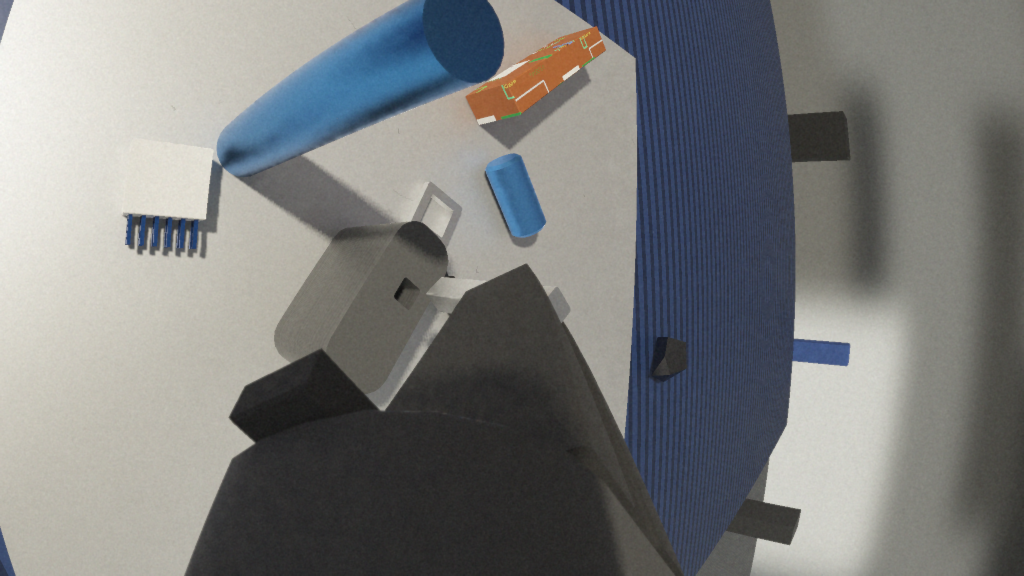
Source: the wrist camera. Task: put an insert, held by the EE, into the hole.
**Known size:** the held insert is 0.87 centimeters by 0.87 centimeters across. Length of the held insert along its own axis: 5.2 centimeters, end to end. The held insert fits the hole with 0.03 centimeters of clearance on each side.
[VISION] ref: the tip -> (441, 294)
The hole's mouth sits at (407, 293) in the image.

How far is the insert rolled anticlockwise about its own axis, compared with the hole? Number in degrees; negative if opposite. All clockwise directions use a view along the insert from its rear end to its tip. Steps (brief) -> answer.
Across its tip, its midline runs from (432, 303) to (449, 285)
Matched to the hole, that would run from (434, 305) to (448, 283)
So it's rolled about 12° clockwise
Final answer: -12

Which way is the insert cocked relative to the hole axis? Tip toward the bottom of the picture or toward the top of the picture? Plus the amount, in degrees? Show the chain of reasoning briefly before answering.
Tip at (441, 294)
50 mm back along its center line: (548, 308)
If it were straight, that would be at (564, 304)
The difference has a component of 5.5 px toward the bottom of the picture
At about 3.86 px/mm, that's 5.5 / 3.86 = 1.4 mm
Its rear end leans asin(1.4 / 50) = 2° that way, so its tip points toward the top of the picture
Final answer: Up, 2°

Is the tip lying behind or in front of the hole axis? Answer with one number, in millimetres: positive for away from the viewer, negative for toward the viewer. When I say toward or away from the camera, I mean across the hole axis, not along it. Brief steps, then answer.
Tip at (441, 294), hole at (407, 293)
Gap along the axis ≈ 22.4 mm
Pushed straight in, it lands at (401, 291)
Its miss has a component of 5.6 px toward the viewer
Scale that way ≈ 2.19 px/mm
Offset = 5.6 / 2.19 = 2.6 mm
Final answer: -2.6

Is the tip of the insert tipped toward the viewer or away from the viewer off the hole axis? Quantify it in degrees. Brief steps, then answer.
If it were straight, the insert would be seen about 40° from end-on
It's seen about 33° from end-on
Its rear end leans 40 - 33 = 7° toward the viewer, so its tip points away from the viewer
Final answer: Away, 7°
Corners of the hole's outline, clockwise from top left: (405, 276), (421, 290), (409, 311), (392, 296)
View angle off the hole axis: 36°
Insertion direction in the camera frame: [-0.75, -0.04, 0.67]
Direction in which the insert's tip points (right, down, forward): [-0.65, -0.06, 0.75]
